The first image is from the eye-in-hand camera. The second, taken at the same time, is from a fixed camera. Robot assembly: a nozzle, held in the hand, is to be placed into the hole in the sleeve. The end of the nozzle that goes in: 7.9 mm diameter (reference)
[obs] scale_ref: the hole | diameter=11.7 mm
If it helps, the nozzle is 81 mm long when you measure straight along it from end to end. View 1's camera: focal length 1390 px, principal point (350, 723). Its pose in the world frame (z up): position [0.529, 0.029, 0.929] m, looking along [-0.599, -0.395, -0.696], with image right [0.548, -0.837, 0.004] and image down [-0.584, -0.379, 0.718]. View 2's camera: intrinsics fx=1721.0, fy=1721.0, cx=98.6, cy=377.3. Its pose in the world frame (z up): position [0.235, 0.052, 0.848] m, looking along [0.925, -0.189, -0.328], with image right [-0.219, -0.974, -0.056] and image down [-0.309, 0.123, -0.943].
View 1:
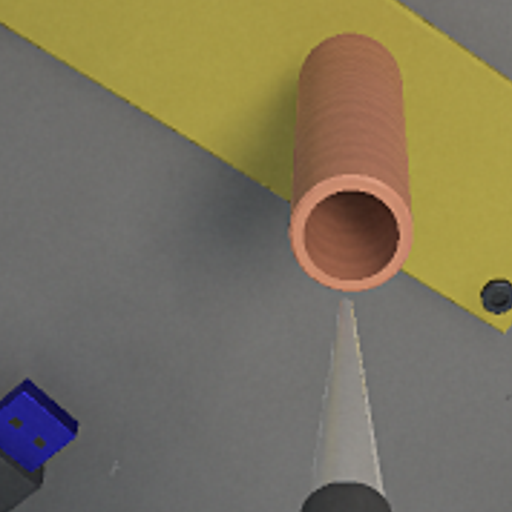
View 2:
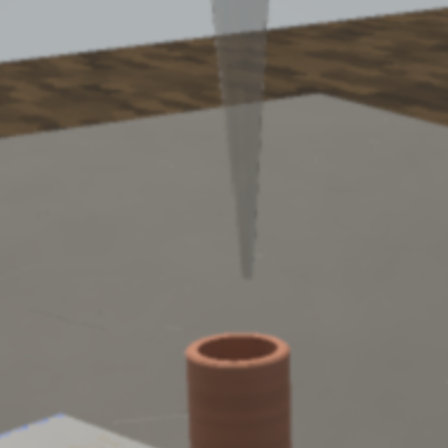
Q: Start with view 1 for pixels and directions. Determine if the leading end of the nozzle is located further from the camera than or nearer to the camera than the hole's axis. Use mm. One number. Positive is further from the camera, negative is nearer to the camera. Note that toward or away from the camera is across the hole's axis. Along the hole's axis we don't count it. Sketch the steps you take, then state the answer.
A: View 1: tip at (345, 305), hole at (351, 236)
View 2: tip at (247, 277), hole at (237, 348)
Let g be the gap along the axis, d the offset away from view 1's camera, and s the offset to the right in view 1
s ≈ -0.7 mm
In view 1 it looks 7.6 mm out along the axis: 0.45 g + 0.9 d = 7.6
In view 2 it looks 10.0 mm out along the axis: 0.95 g - 0.2 d + 0.24 s = 10.0
Solving: g = 11.3 mm, d = 2.8 mm
Answer: +2.8
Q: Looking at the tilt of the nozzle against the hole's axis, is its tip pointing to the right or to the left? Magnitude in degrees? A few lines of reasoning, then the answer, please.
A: Tip at (345, 305)
30 mm back along its center line: (345, 452)
If it were straight, that would be at (345, 452)
The difference has a component of 0.0 px to the right
At about 9.77 px/mm, that's 0.0 / 9.77 = 0.0 mm
Its back end leans asin(0.0 / 30) = 0° that way
Answer: 0°
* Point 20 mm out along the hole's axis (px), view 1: (352, 320)
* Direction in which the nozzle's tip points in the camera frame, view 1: [0.00, -0.72, 0.70]
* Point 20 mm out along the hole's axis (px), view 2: (233, 214)
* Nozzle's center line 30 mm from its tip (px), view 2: (241, 64)
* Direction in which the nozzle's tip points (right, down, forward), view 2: [0.06, 0.94, 0.33]
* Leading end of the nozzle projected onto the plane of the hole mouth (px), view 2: (249, 353)
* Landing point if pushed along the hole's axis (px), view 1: (345, 258)
